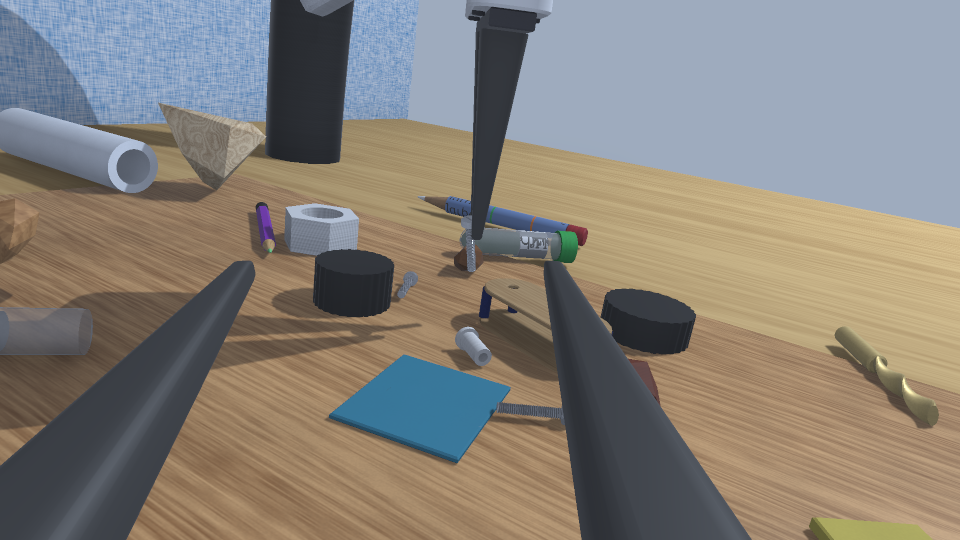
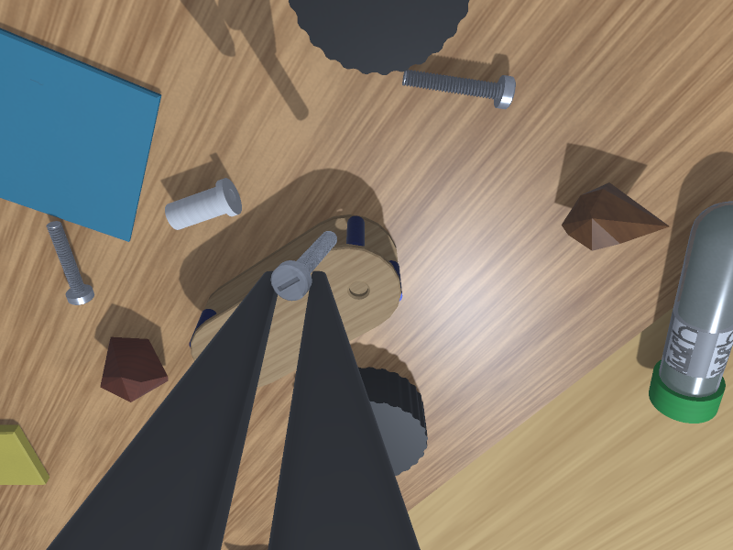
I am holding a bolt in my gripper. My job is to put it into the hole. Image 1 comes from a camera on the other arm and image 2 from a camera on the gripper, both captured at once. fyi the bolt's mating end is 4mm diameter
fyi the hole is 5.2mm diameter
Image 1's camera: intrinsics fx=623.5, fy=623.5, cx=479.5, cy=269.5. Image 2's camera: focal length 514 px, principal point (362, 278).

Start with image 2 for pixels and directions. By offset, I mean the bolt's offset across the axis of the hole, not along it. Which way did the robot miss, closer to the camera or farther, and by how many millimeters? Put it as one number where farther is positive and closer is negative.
-20.8 mm

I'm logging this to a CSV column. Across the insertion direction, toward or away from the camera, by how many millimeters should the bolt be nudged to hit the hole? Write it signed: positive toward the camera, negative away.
-20.8

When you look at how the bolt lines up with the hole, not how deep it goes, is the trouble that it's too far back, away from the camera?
No

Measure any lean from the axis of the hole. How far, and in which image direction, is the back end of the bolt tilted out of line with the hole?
14.8° to the left

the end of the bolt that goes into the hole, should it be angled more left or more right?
left

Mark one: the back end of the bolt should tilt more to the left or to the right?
right

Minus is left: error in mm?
-8.0 mm

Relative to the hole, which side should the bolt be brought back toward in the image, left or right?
Right

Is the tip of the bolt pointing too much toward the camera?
No

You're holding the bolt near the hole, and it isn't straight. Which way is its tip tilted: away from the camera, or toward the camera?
away

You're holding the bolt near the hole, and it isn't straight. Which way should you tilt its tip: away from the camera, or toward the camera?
toward
